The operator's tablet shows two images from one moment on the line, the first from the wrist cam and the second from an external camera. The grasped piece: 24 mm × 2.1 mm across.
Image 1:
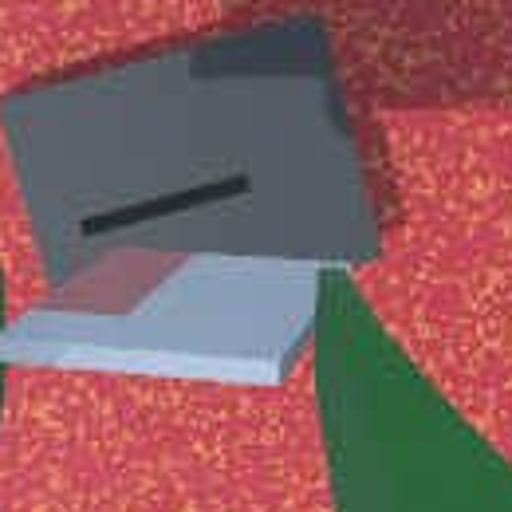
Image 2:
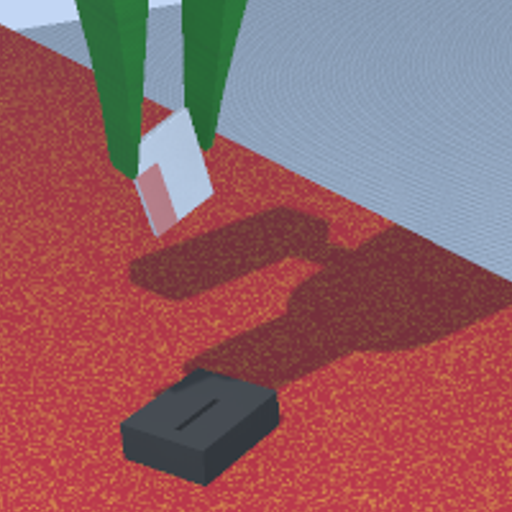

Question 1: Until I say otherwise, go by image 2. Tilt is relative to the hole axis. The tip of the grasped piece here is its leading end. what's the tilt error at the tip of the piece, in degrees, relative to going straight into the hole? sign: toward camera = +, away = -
-18°
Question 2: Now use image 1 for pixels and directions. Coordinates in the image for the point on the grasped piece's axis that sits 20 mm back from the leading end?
[173, 321]
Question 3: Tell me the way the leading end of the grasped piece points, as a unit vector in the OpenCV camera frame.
[0.28, -0.25, 0.92]
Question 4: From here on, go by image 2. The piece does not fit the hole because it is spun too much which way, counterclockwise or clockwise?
clockwise
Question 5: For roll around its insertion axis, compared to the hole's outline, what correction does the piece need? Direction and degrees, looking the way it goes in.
Counterclockwise 16°
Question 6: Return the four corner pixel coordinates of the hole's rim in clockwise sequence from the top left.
[174, 429], [215, 398], [220, 400], [180, 430]
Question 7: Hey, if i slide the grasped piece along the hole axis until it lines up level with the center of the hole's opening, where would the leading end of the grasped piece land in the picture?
[200, 412]
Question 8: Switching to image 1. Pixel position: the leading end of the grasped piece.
[230, 265]
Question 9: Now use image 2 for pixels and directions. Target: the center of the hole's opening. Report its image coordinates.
[198, 414]
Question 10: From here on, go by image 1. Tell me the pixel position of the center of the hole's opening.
[165, 205]
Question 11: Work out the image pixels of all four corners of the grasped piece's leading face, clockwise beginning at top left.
[113, 247], [353, 262], [352, 283], [113, 267]
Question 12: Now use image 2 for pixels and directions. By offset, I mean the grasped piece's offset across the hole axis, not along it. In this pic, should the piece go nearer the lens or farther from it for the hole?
Nearer
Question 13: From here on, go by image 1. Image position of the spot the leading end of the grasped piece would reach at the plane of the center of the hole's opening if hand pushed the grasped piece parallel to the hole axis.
[175, 203]
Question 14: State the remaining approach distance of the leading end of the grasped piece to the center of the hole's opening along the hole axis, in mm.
72.4 mm
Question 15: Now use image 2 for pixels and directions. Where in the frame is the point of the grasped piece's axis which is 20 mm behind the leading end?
[166, 162]
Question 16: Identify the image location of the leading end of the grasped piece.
[184, 214]
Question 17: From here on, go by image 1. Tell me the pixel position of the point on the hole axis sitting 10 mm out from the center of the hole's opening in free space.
[170, 211]
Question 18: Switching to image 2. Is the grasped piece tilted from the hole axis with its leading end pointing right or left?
Right
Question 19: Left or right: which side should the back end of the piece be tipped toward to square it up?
Right
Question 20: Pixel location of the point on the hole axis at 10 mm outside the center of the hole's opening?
[196, 389]
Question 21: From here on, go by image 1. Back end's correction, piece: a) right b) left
a
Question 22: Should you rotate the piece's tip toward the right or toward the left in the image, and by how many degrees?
Toward the left, 20°
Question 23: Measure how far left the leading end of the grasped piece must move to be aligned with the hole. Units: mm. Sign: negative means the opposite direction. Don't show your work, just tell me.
+1.4
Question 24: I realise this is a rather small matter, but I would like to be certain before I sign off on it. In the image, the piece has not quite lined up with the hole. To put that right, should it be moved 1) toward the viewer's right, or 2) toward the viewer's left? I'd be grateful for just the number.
2
